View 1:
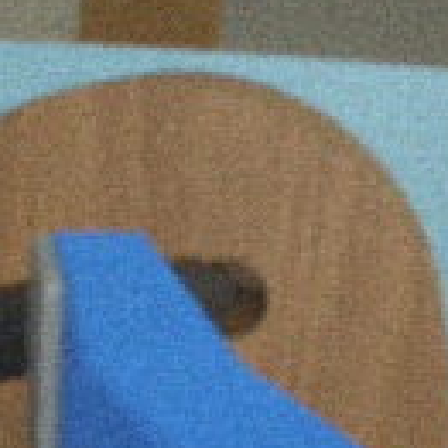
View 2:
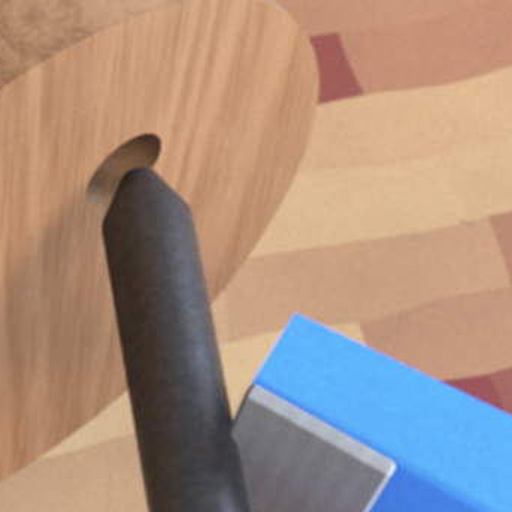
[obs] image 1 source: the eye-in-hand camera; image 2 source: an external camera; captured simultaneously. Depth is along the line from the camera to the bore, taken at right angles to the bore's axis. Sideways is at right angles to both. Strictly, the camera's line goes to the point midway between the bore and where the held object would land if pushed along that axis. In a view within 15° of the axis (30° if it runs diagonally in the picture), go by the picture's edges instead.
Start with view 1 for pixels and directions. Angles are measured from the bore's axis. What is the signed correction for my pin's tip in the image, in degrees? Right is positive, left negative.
-30.0°
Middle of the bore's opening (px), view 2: (123, 170)
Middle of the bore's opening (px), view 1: (227, 298)
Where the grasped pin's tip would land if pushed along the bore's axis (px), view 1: (227, 285)
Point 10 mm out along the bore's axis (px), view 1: (212, 321)
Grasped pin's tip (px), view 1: (223, 290)
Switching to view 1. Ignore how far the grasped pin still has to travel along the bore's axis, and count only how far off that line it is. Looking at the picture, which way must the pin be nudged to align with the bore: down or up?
Down
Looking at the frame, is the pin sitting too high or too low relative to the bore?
Too high
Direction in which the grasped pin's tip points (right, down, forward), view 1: [0.80, -0.09, 0.59]
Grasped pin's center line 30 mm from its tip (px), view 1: (19, 330)
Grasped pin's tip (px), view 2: (139, 178)
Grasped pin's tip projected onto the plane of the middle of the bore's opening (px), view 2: (123, 162)
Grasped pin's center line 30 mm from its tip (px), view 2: (185, 436)
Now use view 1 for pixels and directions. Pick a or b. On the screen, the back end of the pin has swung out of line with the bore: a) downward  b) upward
b
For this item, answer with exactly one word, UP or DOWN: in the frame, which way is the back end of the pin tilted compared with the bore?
UP
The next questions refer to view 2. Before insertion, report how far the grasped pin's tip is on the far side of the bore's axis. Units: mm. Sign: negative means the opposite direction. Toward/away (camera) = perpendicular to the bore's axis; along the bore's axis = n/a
-1
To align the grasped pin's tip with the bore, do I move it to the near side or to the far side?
Far side
